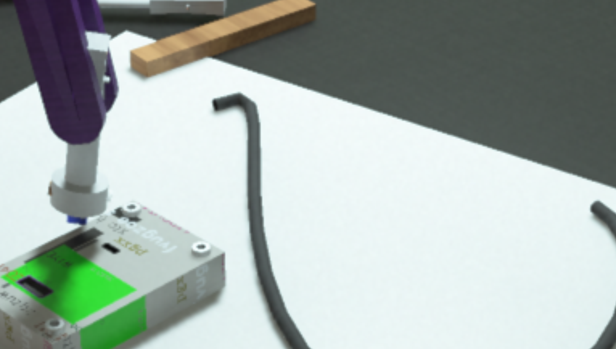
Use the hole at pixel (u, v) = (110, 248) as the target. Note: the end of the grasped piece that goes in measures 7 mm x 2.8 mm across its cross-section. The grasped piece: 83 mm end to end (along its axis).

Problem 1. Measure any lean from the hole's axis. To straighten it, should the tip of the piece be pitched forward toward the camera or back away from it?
The tip should be pitched forward toward the camera.

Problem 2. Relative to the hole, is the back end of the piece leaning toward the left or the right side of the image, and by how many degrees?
Toward the right side, 6 degrees

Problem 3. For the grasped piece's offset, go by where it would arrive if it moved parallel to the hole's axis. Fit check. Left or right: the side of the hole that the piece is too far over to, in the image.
Left

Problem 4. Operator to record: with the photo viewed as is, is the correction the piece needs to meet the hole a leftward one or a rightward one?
Rightward

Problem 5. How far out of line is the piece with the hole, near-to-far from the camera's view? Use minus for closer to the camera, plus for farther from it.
+15.2 mm

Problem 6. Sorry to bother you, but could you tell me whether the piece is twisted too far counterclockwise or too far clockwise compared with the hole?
Counterclockwise

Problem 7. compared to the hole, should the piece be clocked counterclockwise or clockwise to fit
clockwise

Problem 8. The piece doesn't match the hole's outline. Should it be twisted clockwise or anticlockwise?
clockwise
